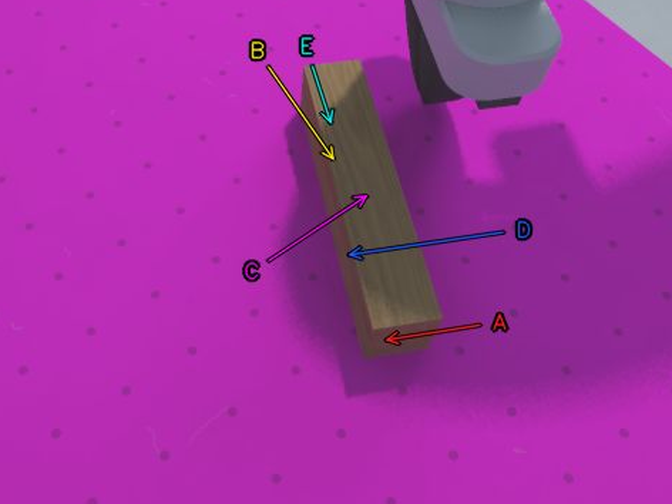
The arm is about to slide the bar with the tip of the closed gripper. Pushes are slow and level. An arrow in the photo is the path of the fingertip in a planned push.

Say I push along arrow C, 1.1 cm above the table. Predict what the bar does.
It slides along with almost no turn.

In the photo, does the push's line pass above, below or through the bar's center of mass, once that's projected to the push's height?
Through it

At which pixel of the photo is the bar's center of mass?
(361, 198)

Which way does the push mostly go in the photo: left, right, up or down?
right
